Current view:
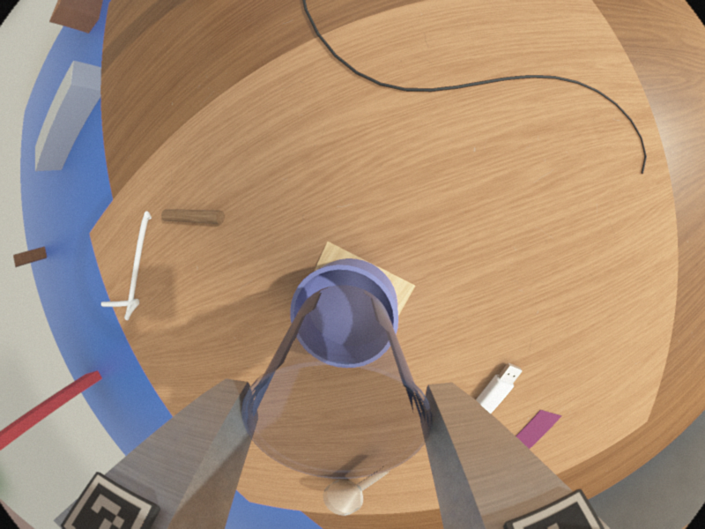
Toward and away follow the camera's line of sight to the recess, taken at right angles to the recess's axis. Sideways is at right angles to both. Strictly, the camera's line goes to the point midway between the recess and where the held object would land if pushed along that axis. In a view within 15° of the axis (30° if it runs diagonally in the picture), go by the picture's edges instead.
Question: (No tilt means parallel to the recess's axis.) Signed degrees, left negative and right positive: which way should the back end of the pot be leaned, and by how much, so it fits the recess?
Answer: -11°

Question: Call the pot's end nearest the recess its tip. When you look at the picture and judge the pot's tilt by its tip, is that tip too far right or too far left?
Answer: The tip is too far left.

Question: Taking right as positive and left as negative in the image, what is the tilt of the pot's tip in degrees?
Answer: -11°

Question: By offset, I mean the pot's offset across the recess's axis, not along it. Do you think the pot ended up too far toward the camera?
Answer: Yes

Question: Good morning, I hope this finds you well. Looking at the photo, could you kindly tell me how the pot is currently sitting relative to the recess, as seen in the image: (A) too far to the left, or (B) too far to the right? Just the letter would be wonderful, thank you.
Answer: B

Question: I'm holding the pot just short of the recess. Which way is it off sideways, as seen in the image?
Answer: Right.

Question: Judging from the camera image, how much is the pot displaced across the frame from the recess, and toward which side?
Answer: 2.3 mm toward the right

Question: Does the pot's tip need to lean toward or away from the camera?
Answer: It needs to lean away from the camera.

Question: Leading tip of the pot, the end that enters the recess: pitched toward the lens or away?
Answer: Toward the lens
